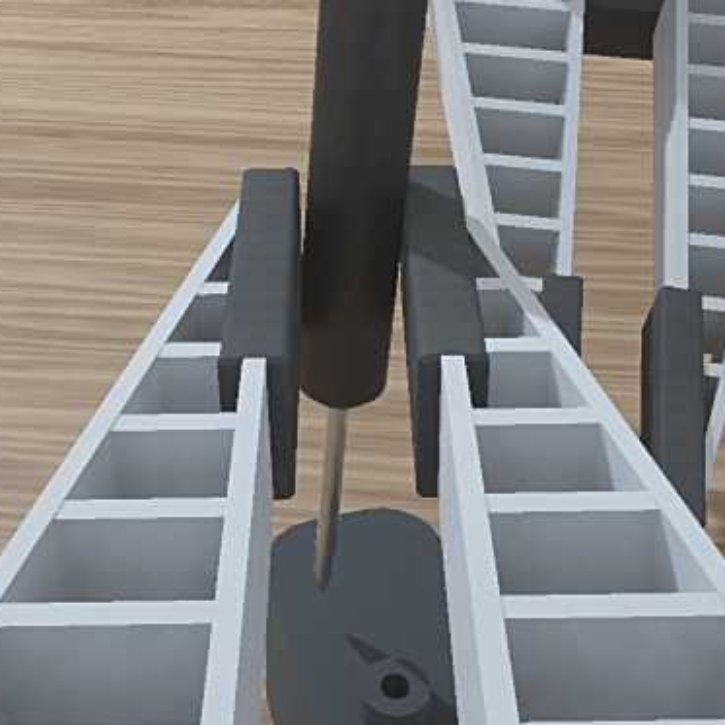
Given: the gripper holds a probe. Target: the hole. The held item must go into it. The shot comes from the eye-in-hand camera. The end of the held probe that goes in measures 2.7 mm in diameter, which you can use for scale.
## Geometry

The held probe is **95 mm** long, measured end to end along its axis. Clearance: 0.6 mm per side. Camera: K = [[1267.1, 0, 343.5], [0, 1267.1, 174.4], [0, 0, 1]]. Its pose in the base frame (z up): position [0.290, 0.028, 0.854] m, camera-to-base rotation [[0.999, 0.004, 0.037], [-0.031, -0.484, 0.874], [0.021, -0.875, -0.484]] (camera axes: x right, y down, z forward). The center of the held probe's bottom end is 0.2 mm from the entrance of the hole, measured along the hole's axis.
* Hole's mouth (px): (395, 686)
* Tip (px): (322, 591)
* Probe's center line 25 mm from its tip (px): (334, 451)
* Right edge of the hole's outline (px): (410, 687)
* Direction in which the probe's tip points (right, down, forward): [-0.07, 0.87, 0.48]
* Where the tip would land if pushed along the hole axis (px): (322, 592)
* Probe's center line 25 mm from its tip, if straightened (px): (324, 451)
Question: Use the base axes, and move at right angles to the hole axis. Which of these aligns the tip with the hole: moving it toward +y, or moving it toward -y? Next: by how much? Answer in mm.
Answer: 16 mm -y
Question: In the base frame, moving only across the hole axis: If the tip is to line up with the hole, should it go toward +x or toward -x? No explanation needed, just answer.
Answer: +x
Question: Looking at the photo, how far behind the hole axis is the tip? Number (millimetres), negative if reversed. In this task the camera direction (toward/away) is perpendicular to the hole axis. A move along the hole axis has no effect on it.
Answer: 15
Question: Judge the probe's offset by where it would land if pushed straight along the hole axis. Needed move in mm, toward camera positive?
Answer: 15 mm
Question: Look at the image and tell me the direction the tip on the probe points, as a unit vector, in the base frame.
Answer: [-0.05, 0.00, -1.00]
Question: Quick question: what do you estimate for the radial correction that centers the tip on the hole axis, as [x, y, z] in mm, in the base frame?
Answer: [9.0, -15.6, 0.0]
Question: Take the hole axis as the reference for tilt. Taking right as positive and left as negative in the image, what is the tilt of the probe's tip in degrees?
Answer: -3°
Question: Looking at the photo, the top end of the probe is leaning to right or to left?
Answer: right
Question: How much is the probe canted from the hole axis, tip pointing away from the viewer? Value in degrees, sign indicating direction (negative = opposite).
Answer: 0
